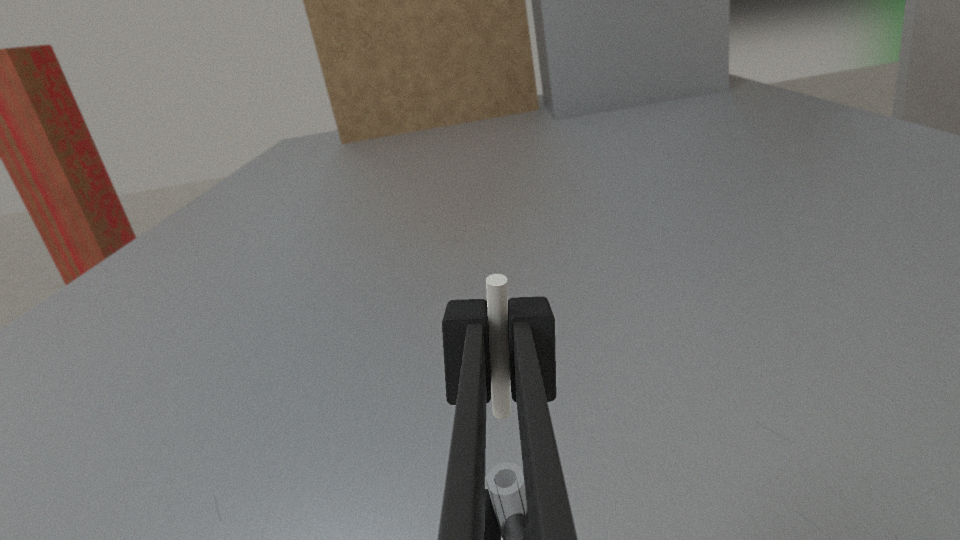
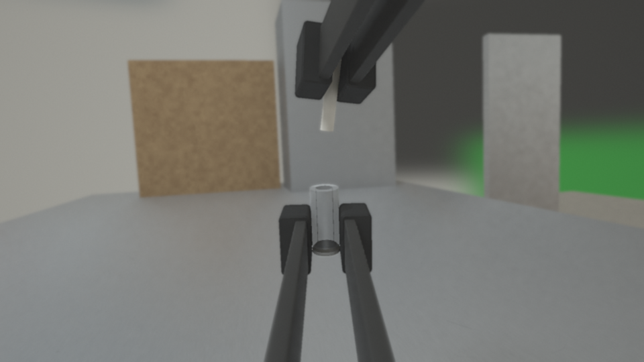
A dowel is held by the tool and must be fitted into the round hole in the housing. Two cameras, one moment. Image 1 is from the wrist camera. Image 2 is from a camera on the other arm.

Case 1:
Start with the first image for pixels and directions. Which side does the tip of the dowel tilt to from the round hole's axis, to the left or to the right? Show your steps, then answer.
Tip at (501, 412)
30 mm back along its center line: (497, 315)
If it were straight, that would be at (478, 315)
The difference has a component of 18.8 px to the right
At about 4.62 px/mm, that's 18.8 / 4.62 = 4.1 mm
Its tail end leans asin(4.1 / 30) = 8° that way, so its tip points to the left
Answer: left
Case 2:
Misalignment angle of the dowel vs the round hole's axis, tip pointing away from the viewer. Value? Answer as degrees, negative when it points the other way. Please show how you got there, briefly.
Tip at (501, 412)
30 mm back along its center line: (497, 315)
If it were straight, that would be at (478, 315)
The difference has a component of 3.4 px toward the viewer
At about 2.77 px/mm, that's 3.4 / 2.77 = 1.2 mm
Its tail end leans asin(1.2 / 30) = 2° that way, so its tip points away from the viewer
Answer: 2
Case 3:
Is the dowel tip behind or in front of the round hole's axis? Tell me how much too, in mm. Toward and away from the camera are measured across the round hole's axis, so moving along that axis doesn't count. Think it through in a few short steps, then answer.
The first image: tip at (501, 412), round hole at (505, 478)
The second image: tip at (326, 130), round hole at (324, 187)
Let g be the gap along the axis, d the offset away from the first image's camera, and s the offset to the right in the first image
s ≈ 3.2 mm
In the first image it looks 14.9 mm out along the axis: 0.62 g + 0.78 d - 0.01 s = 14.9
In the second image it looks 19.3 mm out along the axis: 0.97 g + 0.24 d + 0.08 s = 19.3
Solving: g = 18.5 mm, d = 4.4 mm
Answer: behind, 4.4 mm
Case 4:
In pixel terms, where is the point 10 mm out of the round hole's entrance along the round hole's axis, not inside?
(498, 452)
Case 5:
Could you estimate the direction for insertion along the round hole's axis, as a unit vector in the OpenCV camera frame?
[0.18, 0.82, 0.54]
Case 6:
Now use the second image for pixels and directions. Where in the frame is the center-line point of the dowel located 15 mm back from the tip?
(331, 85)
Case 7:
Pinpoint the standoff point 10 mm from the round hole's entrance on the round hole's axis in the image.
(323, 158)
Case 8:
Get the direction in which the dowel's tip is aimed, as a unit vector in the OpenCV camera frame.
[-0.11, 0.97, 0.23]
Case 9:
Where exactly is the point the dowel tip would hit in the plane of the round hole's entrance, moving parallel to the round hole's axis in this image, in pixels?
(328, 183)
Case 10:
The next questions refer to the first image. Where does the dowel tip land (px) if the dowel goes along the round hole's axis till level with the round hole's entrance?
(513, 461)
